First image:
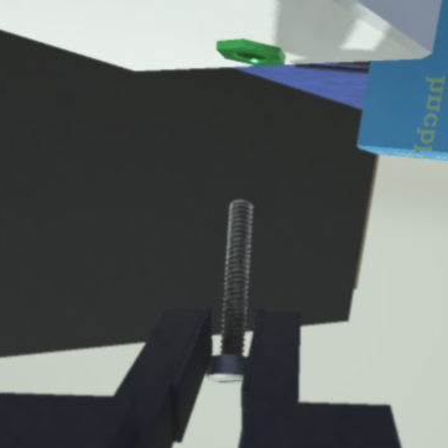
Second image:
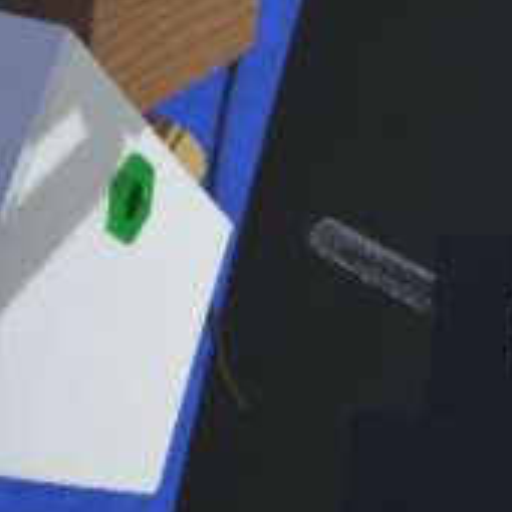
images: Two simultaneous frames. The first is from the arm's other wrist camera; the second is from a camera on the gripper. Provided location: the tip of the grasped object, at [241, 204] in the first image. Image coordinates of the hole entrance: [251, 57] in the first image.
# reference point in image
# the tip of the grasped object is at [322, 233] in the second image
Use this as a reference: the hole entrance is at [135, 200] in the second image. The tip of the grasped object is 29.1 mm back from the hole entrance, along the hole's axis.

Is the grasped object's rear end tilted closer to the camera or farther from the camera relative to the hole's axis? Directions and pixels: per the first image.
Closer
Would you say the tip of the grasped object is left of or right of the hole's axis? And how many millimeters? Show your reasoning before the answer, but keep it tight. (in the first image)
Tip at [241, 204], hole at [251, 57]
Gap along the axis ≈ 29.1 mm
Pushed straight in, it lands at [259, 59]
Its miss has a component of 8.2 px right
Scale that way ≈ 5.01 px/mm
Offset = 8.2 / 5.01 = 1.6 mm
=> Right, 1.6 mm
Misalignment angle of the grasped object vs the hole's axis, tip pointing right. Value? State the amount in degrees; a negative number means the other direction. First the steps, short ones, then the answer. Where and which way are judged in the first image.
Tip at [241, 204]
30 mm back along its center line: [232, 343]
If it were straight, that would be at [225, 340]
The difference has a component of 6.9 px right
At about 4.8 px/mm, that's 6.9 / 4.8 = 1.4 mm
Its rear end leans asin(1.4 / 30) = 3° that way, so its tip points left
=> -3
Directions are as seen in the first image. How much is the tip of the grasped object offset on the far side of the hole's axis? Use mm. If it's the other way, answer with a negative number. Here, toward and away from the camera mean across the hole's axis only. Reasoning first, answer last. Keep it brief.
The first image: tip at [241, 204], hole at [251, 57]
The second image: tip at [322, 233], hole at [135, 200]
Let g be the gap along the axis, d the offset away from the first image's camera, and s the offset to the right in the first image
s ≈ 1.6 mm
In the first image it looks 28.6 mm out along the axis: 0.98 g + 0.21 d = 28.6
In the second image it looks -1.8 mm across the axis (down is positive): -0.57 d - 0.82 s = -1.8
Solving: g = 29.0 mm, d = 0.9 mm
=> 0.9
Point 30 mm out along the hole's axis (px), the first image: [233, 208]
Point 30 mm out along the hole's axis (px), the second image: [325, 247]
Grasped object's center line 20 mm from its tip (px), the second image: [427, 293]
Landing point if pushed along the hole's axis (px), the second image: [138, 188]
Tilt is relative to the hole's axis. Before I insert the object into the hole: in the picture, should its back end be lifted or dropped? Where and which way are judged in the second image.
Lifted
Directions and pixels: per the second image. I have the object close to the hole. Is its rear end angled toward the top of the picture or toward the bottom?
Bottom
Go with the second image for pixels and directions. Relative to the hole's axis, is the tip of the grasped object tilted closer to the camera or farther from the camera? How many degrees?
Farther, 26 deg
